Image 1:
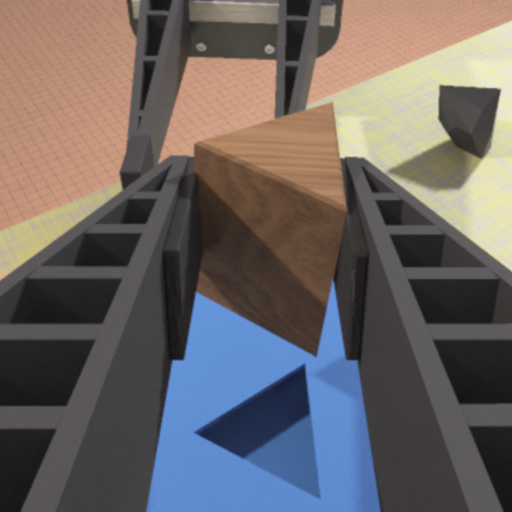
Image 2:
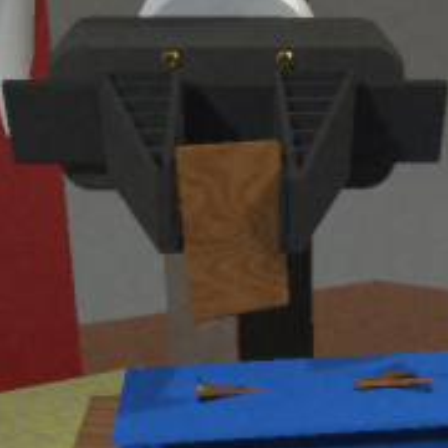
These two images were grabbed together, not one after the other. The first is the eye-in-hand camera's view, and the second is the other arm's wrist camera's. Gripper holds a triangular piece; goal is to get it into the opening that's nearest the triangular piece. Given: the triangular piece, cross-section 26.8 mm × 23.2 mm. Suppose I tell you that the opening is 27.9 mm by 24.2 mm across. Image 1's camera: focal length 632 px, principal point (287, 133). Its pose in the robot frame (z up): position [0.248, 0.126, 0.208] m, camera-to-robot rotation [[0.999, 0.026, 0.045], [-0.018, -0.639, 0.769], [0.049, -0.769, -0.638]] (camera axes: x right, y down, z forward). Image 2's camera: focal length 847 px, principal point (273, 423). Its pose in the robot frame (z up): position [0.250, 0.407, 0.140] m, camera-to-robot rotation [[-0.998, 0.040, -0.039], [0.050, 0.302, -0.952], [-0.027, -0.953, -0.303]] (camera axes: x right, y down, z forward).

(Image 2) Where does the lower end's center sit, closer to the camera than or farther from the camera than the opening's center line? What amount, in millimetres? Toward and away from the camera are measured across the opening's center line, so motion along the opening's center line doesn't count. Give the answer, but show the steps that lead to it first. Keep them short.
Image 2: lower end at (225, 310), opening at (227, 387)
Image 1: lower end at (273, 296), opening at (273, 427)
Let g be the gap along the axis, d the offset away from image 2's camera, and s the offset to the right in image 2
s ≈ 0.5 mm
In image 2 it looks 18.9 mm out along the axis: 0.97 g + 0.26 d = 18.9
In image 1 it looks 23.4 mm out along the axis: 0.43 g - 0.9 d - 0.08 s = 23.4
Solving: g = 23.5 mm, d = -14.8 mm
So: 14.8 mm closer
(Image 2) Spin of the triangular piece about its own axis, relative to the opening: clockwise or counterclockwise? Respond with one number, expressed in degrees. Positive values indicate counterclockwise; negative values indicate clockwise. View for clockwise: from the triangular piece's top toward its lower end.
-4
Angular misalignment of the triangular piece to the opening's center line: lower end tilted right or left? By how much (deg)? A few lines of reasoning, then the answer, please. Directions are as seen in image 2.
Lower end at (225, 310)
30 mm back along its center line: (215, 183)
If it were straight, that would be at (220, 182)
The difference has a component of 5.0 px left
At about 4.29 px/mm, that's 5.0 / 4.29 = 1.2 mm
Its top leans asin(1.2 / 30) = 2° that way, so its lower end points right
So: 2° right
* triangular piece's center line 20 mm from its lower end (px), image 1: (281, 226)
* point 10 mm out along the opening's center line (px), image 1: (274, 403)
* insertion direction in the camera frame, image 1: [-0.05, 0.77, 0.64]
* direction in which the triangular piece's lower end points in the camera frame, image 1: [-0.09, 0.78, 0.63]
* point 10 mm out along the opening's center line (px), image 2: (225, 351)
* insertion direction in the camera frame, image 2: [0.03, 0.95, 0.30]
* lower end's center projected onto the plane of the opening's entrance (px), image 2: (230, 402)
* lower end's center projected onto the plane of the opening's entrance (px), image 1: (269, 361)
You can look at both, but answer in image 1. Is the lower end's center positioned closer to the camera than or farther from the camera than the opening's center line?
farther
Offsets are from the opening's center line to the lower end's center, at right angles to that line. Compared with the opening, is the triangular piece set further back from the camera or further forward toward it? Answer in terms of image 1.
Further back
